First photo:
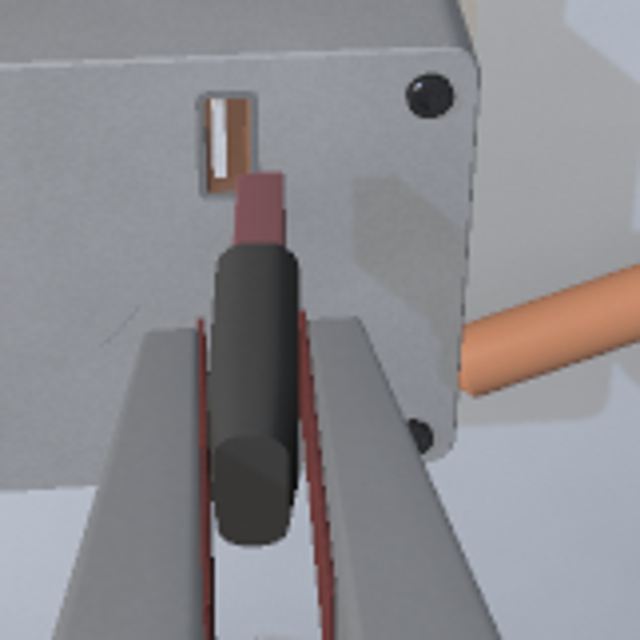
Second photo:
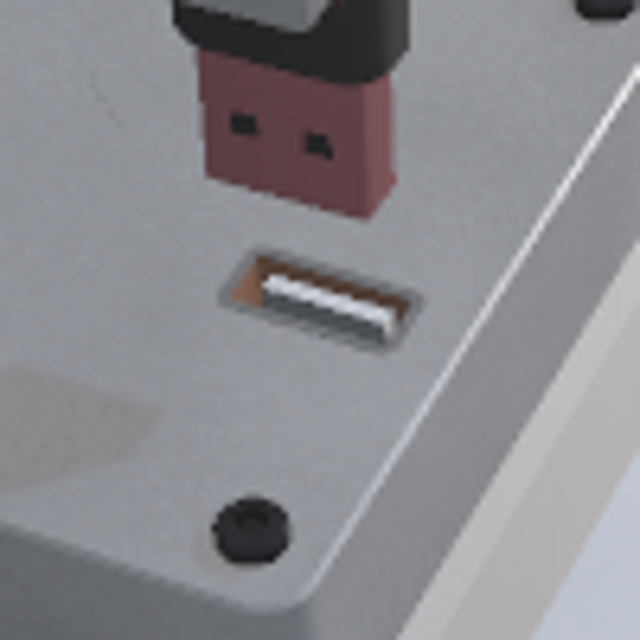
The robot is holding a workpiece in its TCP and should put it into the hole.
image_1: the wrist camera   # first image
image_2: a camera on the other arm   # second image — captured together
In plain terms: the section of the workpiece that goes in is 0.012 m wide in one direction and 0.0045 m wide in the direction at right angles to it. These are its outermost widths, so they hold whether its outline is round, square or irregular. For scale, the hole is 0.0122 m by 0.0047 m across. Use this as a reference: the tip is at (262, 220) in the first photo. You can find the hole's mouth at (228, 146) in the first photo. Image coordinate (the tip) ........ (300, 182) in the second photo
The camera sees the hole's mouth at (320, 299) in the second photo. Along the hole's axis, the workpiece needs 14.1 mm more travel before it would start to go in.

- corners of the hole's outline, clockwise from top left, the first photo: (204, 99), (249, 97), (251, 191), (207, 193)
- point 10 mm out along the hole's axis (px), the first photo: (231, 205)
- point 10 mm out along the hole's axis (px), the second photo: (309, 195)
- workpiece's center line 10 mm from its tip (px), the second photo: (293, 62)
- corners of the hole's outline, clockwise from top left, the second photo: (259, 254), (414, 301), (384, 346), (228, 298)
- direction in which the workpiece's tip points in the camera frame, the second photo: [0.02, 0.77, 0.63]
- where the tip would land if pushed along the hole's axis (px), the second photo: (317, 332)
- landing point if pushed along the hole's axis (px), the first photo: (255, 135)
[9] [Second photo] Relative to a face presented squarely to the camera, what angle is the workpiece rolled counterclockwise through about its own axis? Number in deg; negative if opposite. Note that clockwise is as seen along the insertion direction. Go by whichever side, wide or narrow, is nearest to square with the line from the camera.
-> -29
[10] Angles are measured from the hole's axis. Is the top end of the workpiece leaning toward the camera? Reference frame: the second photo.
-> No
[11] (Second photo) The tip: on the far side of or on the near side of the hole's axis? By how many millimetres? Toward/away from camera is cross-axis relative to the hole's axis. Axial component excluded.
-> 3.1 mm to the near side
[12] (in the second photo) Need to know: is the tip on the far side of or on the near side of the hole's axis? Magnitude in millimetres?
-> 3.1 mm to the near side
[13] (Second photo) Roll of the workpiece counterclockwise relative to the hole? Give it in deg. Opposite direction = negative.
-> +1
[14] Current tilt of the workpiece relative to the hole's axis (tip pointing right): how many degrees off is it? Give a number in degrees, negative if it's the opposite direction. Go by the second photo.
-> -2
